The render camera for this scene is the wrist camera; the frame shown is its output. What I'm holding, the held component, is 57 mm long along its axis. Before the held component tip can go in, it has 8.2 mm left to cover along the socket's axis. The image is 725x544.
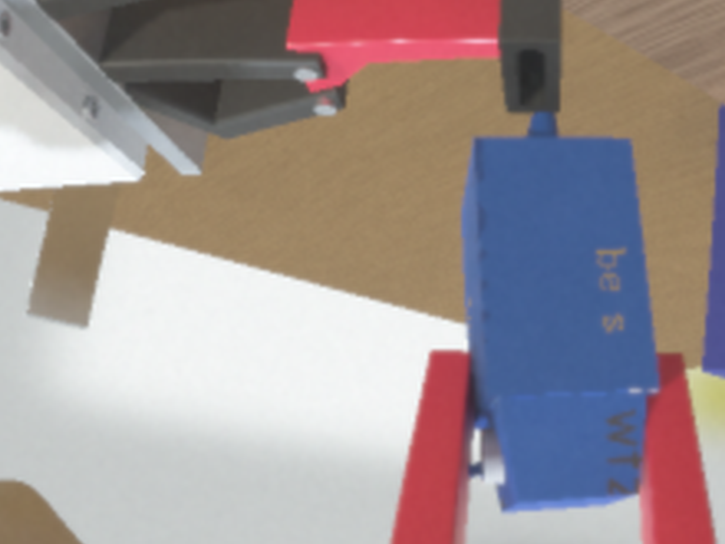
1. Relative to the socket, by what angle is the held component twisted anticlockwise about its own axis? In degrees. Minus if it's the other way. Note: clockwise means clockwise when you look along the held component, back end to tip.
-10

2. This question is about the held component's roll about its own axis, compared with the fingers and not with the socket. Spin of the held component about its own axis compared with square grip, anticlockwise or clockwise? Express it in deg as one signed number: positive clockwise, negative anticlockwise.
+9

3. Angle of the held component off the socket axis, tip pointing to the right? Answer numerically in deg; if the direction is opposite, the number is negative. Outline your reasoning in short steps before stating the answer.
Tip at (536, 139)
50 mm back along its center line: (561, 458)
If it were straight, that would be at (529, 461)
The difference has a component of 31.5 px to the right
At about 7.0 px/mm, that's 31.5 / 7.0 = 4.5 mm
Its back end leans asin(4.5 / 50) = 5° that way, so its tip points to the left
=> -5

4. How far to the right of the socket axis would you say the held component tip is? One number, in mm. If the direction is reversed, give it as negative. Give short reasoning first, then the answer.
Tip at (536, 139), socket at (531, 80)
Gap along the axis ≈ 8.2 mm
Pushed straight in, it lands at (537, 93)
Its miss has a component of 6.9 px to the right
Scale that way ≈ 6.31 px/mm
Offset = 6.9 / 6.31 = 1.1 mm
=> +1.1

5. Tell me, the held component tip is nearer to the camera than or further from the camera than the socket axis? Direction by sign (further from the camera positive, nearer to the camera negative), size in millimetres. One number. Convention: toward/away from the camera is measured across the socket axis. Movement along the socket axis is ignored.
+4.5

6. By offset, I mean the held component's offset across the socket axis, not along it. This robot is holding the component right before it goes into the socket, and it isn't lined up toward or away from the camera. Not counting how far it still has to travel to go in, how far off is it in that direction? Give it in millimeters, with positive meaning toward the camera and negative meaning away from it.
-4.5 mm

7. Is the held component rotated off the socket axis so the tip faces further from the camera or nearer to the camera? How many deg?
Further, 4°

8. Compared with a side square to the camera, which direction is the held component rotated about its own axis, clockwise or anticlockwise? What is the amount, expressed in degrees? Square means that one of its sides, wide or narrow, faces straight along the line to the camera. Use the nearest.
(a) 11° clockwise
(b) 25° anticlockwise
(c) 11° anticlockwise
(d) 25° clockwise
a
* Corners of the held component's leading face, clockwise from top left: (533, 111), (557, 112), (539, 164), (517, 164)
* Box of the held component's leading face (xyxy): [517, 111, 557, 164]
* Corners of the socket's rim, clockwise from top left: (514, 49), (545, 49), (546, 107), (519, 107)
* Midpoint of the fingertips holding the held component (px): (555, 380)
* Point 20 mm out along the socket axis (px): (527, 199)
